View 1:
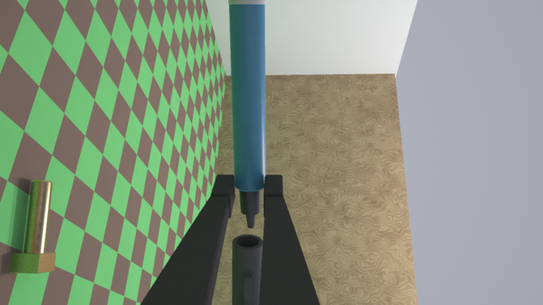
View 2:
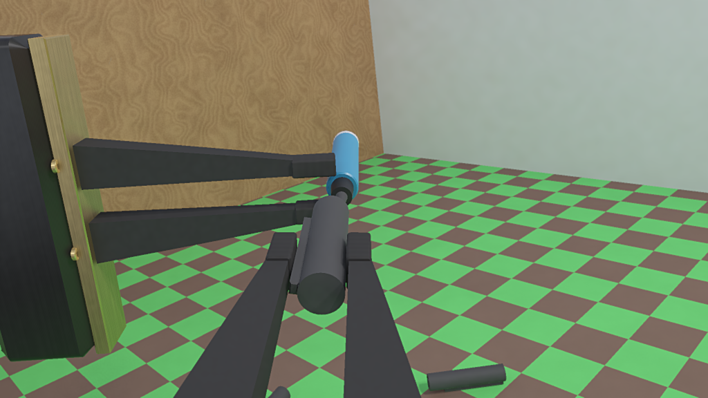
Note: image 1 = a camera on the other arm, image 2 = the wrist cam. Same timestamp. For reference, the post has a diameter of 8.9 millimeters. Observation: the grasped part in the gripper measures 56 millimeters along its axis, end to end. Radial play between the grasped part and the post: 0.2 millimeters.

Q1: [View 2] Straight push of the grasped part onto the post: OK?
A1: No. Move the grasped part 3 mm right and 2 mm towards the camera. Then slide it straight on.
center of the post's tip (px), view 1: (250, 226)
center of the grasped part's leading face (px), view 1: (247, 241)
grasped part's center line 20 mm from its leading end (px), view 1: (247, 284)
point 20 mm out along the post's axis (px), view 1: (251, 269)
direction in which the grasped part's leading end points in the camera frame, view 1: [0.03, -0.95, -0.31]
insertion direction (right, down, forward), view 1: [0.00, -0.95, -0.31]
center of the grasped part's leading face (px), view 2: (331, 211)
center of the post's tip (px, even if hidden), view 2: (340, 203)
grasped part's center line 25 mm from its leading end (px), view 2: (327, 242)
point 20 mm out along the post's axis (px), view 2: (339, 224)
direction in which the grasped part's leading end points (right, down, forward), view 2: [0.01, -0.36, 0.93]
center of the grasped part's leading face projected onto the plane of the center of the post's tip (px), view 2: (331, 207)
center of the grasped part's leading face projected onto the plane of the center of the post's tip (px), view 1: (247, 230)

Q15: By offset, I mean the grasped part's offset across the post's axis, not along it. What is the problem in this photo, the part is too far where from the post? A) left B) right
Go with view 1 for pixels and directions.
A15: A

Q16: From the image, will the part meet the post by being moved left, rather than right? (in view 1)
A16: No
